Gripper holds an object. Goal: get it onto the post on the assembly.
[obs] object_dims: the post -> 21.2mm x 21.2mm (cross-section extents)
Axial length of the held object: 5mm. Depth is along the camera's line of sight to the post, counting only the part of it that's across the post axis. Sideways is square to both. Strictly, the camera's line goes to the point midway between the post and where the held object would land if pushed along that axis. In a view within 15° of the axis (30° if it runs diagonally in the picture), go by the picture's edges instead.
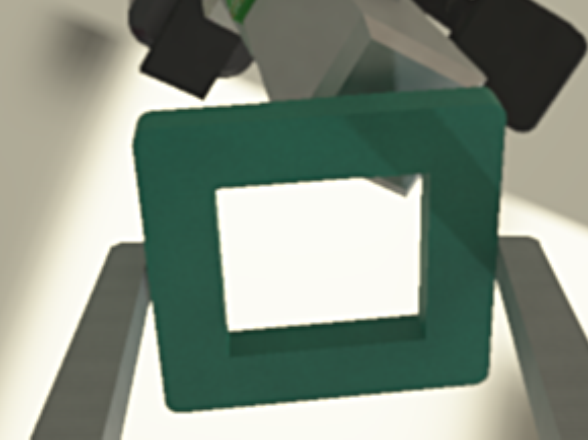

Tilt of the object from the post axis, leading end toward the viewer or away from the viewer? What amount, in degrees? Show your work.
If it were straight, the object would be seen about 39° from end-on
It's seen about 40° from end-on
Its back end leans 40 - 39 = 1° away from the viewer, so its leading end points toward the viewer
Answer: 1° toward
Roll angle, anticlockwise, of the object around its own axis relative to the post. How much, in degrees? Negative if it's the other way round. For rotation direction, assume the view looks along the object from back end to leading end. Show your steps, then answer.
Across its leading end, its midline runs from (152,258) to (486,230)
Matched to the post, that would run from (172,176) to (456,305)
So it's rolled about 34° anticlockwise
Answer: 34
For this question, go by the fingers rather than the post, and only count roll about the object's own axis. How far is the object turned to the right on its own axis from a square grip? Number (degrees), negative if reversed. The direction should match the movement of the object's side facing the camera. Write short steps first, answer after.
Across its leading end, its midline runs from (152,258) to (486,230)
Square in the fingers, that would run from (152,257) to (486,231)
So it's rolled about 0°
Answer: 0
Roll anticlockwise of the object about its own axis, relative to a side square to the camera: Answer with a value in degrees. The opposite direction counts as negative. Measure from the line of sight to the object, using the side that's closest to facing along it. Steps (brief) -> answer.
Across its leading end, its midline runs from (152,258) to (486,230)
Square to the camera, that would run from (155,272) to (486,216)
So it's rolled about 6° clockwise
Answer: -6
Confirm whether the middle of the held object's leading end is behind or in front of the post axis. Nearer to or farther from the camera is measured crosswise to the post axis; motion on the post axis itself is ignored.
behind
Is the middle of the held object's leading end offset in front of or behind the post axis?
behind
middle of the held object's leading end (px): (321,244)
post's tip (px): (390,117)
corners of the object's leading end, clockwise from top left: (133,109), (495,83), (479,357), (168,386)
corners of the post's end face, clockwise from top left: (371,38), (473,90), (407,190), (304,144)
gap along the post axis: 3.4 mm
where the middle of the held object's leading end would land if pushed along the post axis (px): (316,228)
